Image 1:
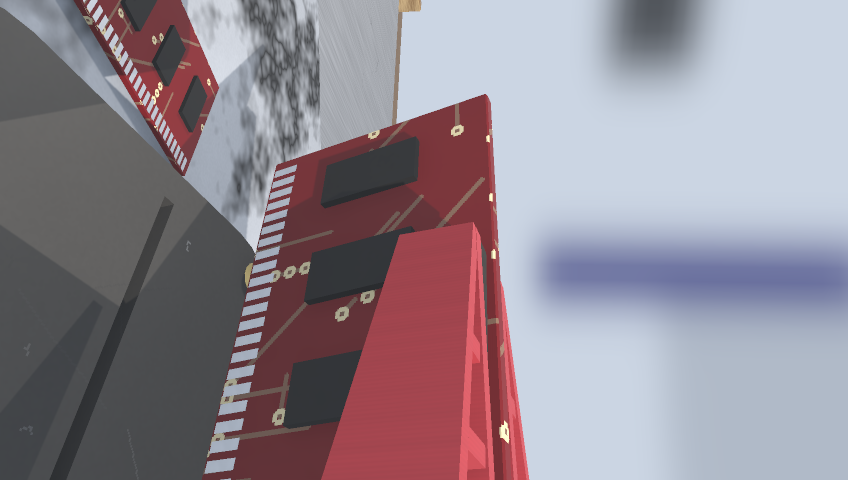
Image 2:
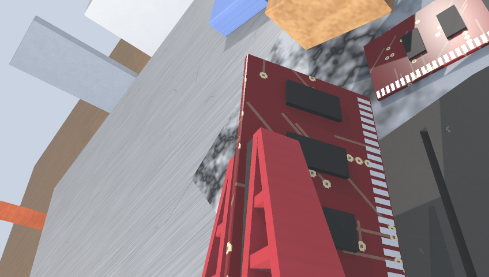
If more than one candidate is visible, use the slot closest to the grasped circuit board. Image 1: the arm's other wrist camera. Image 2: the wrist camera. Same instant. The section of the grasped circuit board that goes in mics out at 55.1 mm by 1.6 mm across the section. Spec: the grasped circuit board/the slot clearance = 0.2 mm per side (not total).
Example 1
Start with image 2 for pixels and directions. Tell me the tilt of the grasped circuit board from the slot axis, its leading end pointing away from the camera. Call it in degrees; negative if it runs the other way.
-5
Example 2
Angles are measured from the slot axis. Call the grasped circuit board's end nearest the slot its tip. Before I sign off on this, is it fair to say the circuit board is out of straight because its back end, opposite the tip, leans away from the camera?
Yes
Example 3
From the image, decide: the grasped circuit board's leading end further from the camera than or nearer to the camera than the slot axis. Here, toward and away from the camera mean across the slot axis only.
further
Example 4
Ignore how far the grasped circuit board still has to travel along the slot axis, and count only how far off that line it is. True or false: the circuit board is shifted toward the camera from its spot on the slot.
False
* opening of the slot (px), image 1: [100, 373]
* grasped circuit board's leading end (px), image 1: [238, 342]
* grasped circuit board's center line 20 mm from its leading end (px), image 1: [390, 308]
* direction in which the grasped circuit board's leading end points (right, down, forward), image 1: [-0.91, 0.23, 0.35]
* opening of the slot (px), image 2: [457, 232]
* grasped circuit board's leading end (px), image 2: [388, 203]
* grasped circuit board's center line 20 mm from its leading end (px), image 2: [298, 179]
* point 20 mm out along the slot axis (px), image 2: [387, 213]
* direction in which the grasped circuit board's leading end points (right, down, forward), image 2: [0.92, 0.26, 0.28]
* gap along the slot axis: 19.5 mm
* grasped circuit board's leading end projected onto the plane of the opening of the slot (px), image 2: [455, 222]
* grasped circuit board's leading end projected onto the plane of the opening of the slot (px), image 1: [109, 358]
